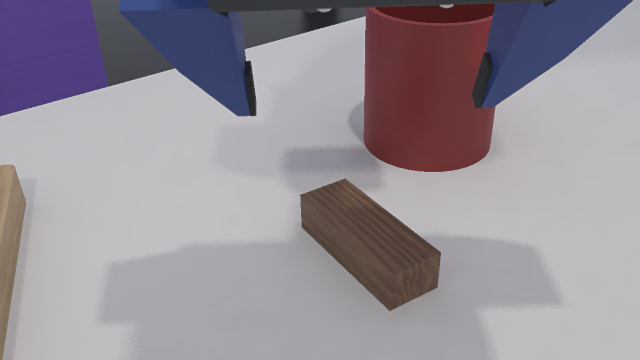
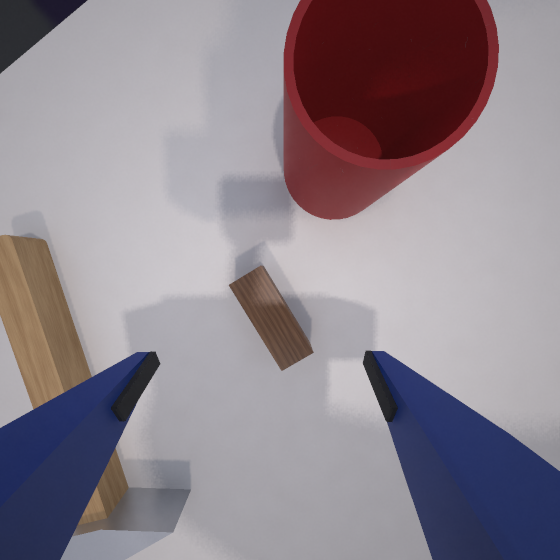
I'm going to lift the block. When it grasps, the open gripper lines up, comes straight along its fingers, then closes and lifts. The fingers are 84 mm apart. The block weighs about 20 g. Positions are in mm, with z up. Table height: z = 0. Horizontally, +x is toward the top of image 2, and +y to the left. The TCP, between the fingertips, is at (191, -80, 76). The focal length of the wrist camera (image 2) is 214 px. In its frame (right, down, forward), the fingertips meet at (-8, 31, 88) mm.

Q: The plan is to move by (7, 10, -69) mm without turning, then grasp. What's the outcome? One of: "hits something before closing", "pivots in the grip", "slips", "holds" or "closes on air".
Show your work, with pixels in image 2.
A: Open fingertips: (200, 308) and (315, 307)
Their height above the table: 6 mm
Way in: clear.
The fingers overlap it by 16 mm from their tips.
Width at the pads: 32 mm
Once gripped, the pads press on it about 5° from head-on.
Weight: about 20 g
Center of mass: (272, 315)
The pads can hold that.
Answer: holds
